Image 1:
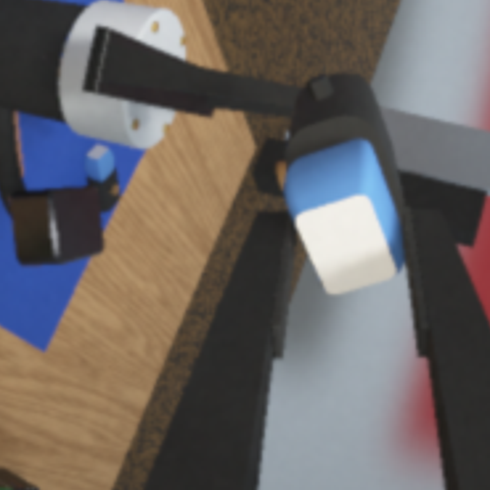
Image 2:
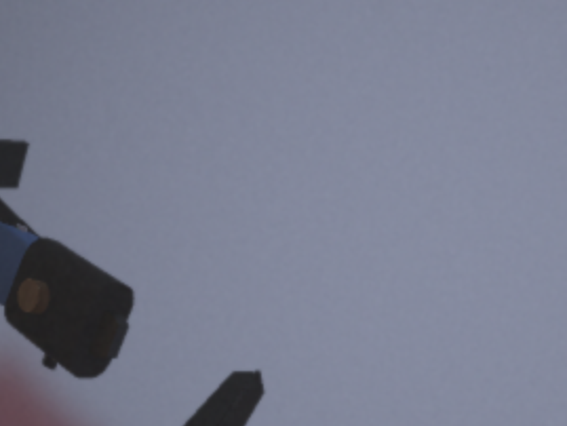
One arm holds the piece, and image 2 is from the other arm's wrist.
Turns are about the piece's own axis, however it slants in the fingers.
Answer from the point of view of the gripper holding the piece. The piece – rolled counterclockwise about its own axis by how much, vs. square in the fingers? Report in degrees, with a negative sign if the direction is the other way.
+19
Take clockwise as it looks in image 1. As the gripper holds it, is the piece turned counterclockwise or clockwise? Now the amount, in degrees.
19° counterclockwise
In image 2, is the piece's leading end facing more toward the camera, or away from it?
Toward
